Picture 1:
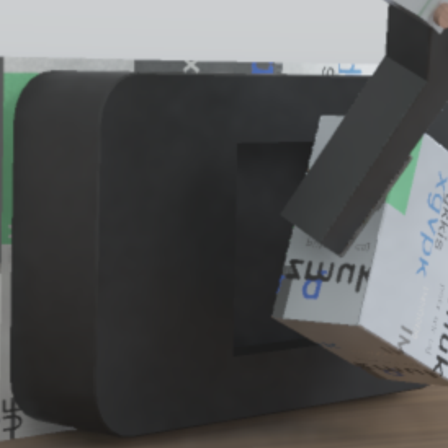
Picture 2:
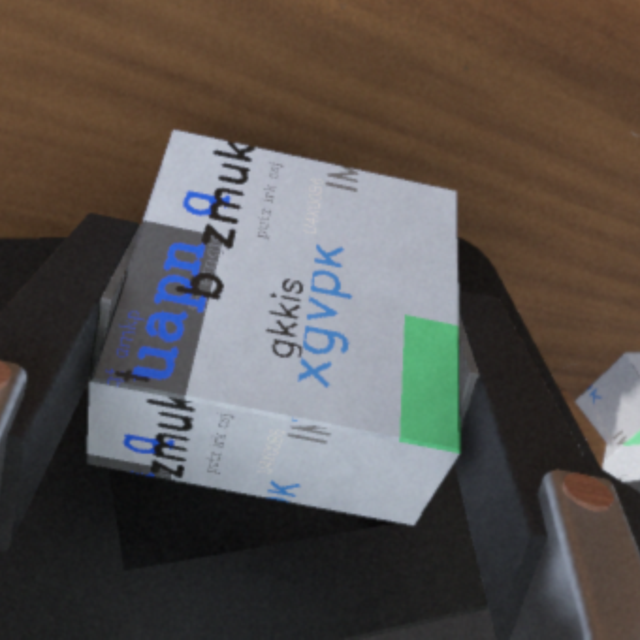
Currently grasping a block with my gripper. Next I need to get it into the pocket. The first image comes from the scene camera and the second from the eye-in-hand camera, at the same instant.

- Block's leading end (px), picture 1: (348,249)
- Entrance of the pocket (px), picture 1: (306,244)
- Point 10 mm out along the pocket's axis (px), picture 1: (342,248)
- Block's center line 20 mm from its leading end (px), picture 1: (434,256)
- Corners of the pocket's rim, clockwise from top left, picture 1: (237,143), (373,140), (369,338), (233,356)
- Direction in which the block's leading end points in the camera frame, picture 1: [-0.81, -0.03, 0.58]
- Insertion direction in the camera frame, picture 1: [-0.73, -0.04, 0.68]
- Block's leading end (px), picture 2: (274,357)
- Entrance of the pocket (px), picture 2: (244,405)
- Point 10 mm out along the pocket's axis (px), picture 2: (262,368)
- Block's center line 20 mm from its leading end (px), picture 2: (300,271)
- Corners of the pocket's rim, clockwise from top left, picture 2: (83,298), (330,287), (416,519), (123,571)
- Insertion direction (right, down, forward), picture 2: [-0.32, 0.70, 0.65]
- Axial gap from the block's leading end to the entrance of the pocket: 13 mm
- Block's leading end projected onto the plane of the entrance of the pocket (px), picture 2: (251,404)
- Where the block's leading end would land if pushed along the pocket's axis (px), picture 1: (302,245)

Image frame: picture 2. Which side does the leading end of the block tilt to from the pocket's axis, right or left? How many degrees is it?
Right, 6°

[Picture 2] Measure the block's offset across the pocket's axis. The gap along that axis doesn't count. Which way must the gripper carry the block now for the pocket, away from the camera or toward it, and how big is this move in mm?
Toward the camera, 1 mm.

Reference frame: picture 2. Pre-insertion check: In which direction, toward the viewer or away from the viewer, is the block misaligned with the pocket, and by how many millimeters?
Away from the viewer, 1 mm

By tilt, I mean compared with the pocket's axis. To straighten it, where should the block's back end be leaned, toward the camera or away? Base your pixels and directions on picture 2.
It should be leaned away from the camera.

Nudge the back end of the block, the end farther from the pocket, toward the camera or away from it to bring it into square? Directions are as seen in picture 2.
Away from it

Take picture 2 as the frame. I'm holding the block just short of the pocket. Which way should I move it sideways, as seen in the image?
Left.

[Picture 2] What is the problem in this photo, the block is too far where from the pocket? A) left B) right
B

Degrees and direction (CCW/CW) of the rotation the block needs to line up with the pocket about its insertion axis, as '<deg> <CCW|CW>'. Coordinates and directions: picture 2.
23 CCW

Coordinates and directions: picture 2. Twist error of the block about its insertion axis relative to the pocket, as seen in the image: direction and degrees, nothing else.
clockwise 23°
